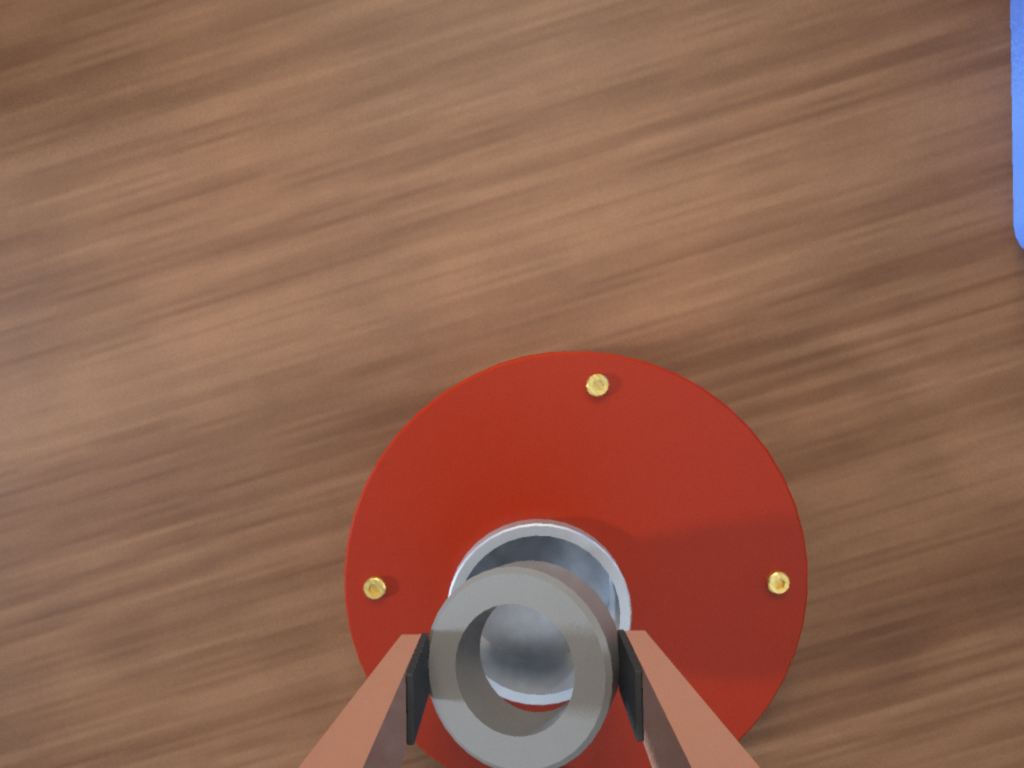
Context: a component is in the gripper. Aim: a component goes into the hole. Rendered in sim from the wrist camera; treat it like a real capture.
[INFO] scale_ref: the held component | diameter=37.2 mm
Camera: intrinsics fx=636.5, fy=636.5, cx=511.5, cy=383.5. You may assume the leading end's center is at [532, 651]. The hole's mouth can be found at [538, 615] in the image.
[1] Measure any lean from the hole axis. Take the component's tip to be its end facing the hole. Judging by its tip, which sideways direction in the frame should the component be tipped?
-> Left
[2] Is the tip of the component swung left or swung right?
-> It's swung right.
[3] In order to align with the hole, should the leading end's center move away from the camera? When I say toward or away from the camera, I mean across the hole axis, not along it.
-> no
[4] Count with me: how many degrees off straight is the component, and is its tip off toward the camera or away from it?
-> 14 degrees, away from the camera.
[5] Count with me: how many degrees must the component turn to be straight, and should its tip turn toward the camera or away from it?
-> 14 degrees, toward the camera.
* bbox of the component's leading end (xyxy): [450, 560, 621, 748]
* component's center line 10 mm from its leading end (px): [519, 663]
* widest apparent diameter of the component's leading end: 190 px
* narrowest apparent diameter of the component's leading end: 168 px
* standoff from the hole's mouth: 14.6 mm
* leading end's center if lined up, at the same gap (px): [541, 644]
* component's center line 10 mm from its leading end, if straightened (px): [533, 676]
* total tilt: 21°
